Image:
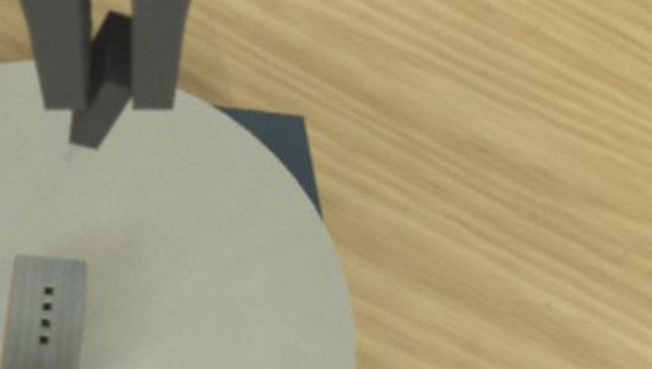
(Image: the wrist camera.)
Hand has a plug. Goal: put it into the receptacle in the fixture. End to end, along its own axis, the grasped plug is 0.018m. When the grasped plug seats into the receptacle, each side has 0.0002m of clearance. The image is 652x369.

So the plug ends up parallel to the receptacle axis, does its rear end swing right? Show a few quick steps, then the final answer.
Leading end at (70, 135)
10 mm back along its center line: (97, 90)
If it were straight, that would be at (79, 81)
The difference has a component of 19.1 px right
At about 8.46 px/mm, that's 19.1 / 8.46 = 2.3 mm
Its rear end leans asin(2.3 / 10) = 13° that way, so its leading end points left
So: no

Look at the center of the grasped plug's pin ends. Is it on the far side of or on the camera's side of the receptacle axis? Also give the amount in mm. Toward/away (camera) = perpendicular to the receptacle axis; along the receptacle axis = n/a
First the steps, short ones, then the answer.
Leading end at (70, 135), receptacle at (46, 313)
Gap along the axis ≈ 31.9 mm
Pushed straight in, it lands at (48, 267)
Its miss has a component of 46.3 px away from the camera
Scale that way ≈ 6.16 px/mm
Offset = 46.3 / 6.16 = 7.5 mm
So: 7.5 mm to the far side

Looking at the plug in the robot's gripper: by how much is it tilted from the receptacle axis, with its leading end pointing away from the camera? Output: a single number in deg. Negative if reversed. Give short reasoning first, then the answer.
Leading end at (70, 135)
10 mm back along its center line: (97, 90)
If it were straight, that would be at (79, 81)
The difference has a component of 4.2 px towards the camera
At about 6.19 px/mm, that's 4.2 / 6.19 = 0.7 mm
Its rear end leans asin(0.7 / 10) = 4° that way, so its leading end points away from the camera
So: 4
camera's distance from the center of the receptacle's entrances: 12.6 cm
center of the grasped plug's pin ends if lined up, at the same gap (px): (69, 184)
